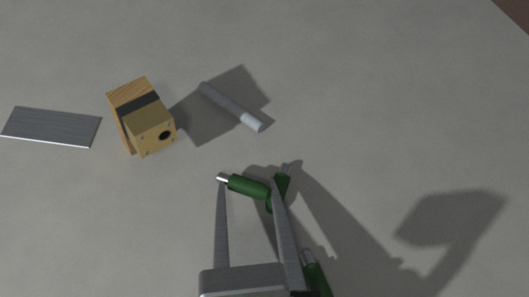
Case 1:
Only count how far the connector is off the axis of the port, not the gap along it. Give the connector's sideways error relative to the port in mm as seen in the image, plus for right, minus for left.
+17.0 mm
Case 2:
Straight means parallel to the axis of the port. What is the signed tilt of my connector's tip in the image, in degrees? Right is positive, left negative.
-31°
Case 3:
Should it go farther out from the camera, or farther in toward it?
Farther in toward the camera, 39.5 mm.
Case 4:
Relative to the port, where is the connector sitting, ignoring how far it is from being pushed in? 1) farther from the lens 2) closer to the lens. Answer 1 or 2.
1
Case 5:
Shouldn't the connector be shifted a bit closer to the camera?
Yes
